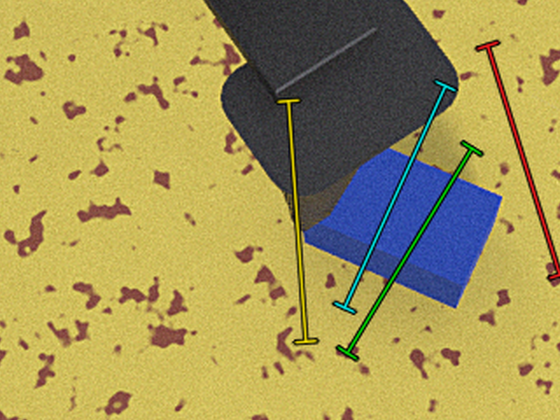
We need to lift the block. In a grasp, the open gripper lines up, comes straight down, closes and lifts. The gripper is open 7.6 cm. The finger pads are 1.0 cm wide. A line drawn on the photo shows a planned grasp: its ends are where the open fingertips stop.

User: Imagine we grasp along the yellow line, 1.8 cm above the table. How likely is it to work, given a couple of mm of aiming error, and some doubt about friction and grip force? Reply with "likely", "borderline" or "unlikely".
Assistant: unlikely
